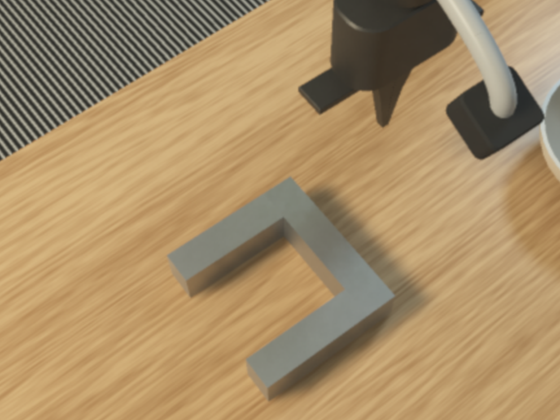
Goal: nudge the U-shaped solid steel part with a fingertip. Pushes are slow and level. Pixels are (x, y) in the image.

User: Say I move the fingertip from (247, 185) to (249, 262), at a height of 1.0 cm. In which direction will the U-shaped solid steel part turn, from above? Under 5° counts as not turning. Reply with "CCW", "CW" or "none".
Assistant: CCW
